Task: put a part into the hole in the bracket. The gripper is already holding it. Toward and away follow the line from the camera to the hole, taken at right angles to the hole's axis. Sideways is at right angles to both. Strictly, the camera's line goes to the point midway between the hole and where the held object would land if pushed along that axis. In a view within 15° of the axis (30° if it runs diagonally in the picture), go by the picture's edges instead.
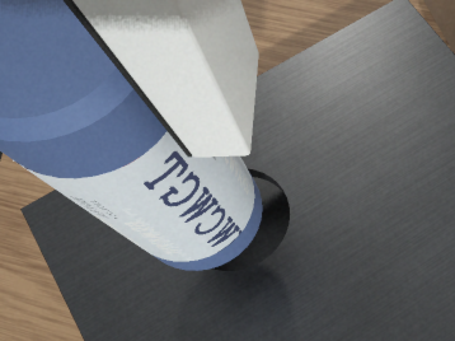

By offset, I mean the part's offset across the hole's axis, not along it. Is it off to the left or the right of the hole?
left
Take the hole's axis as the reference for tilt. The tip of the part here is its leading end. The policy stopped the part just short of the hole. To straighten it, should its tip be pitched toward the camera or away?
Its tip should be pitched toward the camera.
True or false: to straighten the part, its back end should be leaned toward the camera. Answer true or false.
false
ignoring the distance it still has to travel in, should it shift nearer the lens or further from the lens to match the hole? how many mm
further from the lens, 3 mm
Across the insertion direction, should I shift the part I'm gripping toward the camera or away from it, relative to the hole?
I should shift it away from the camera.
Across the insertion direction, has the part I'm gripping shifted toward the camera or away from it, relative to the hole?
It has shifted toward the camera.
